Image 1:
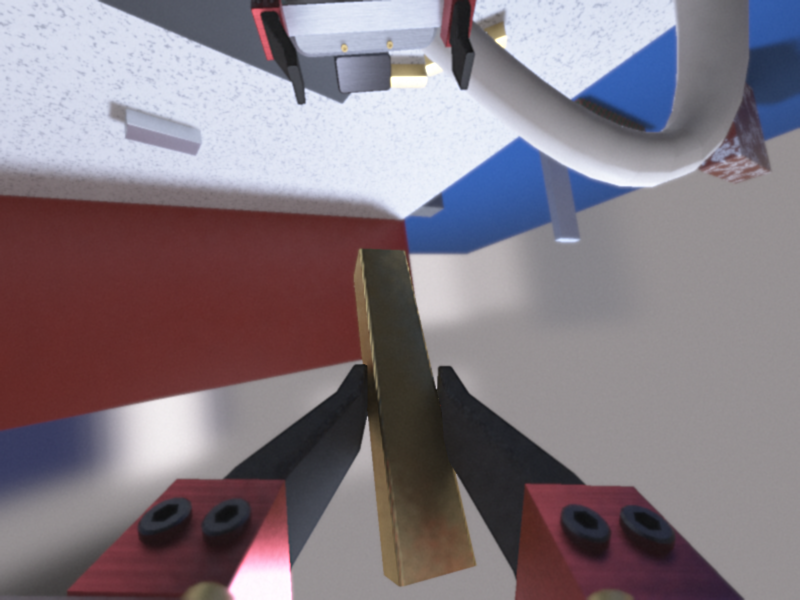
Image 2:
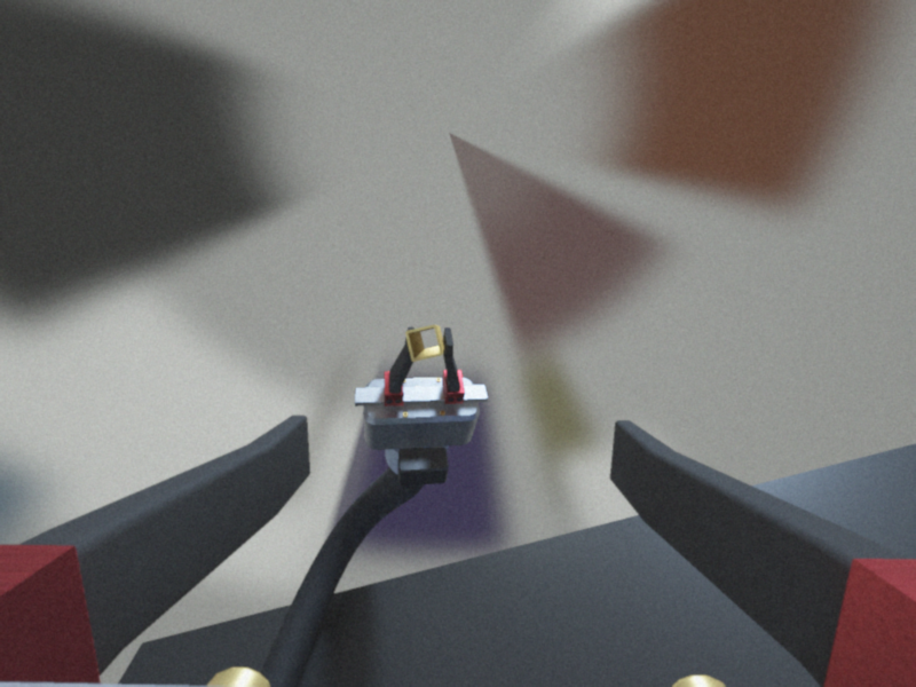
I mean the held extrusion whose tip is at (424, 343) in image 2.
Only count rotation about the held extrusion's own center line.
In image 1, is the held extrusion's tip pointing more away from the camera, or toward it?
away
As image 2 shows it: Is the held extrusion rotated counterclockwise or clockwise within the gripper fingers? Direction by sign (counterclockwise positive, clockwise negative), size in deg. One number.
14
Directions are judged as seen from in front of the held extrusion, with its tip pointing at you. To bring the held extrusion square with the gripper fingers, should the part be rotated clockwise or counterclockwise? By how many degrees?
14° clockwise
